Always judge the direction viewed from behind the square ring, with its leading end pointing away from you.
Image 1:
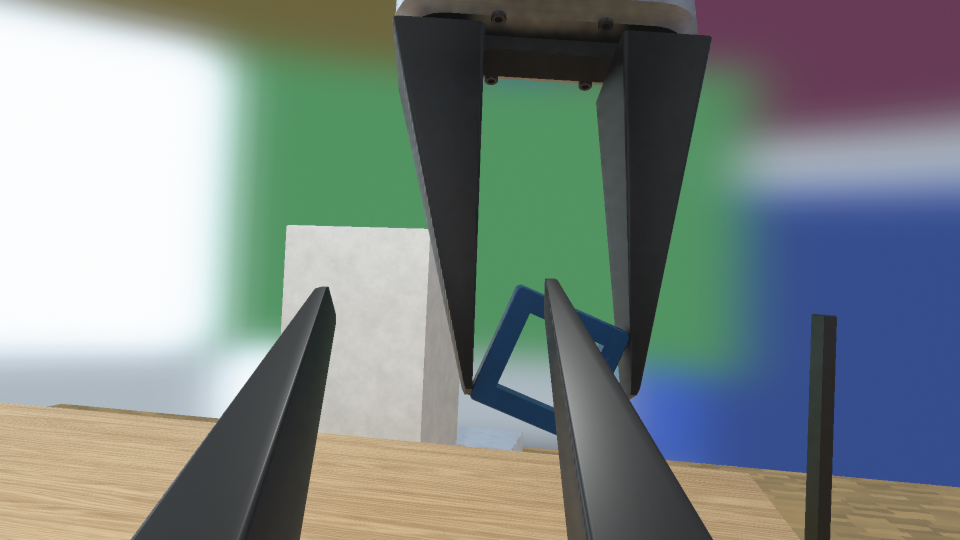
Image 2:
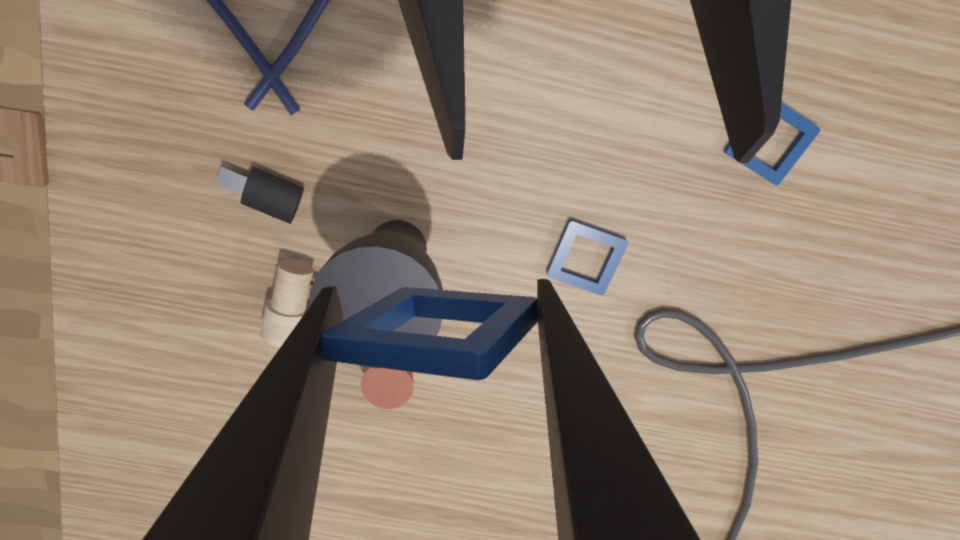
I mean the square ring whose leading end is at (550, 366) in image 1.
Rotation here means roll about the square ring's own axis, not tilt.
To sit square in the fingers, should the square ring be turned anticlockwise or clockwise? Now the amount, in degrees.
21° clockwise
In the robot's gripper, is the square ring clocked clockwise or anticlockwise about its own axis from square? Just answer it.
Anticlockwise
